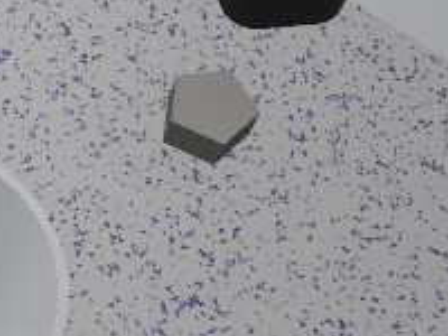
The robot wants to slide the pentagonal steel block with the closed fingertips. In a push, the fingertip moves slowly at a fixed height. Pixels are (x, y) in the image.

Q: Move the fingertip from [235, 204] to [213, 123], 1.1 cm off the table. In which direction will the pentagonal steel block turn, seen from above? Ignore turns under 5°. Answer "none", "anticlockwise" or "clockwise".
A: none
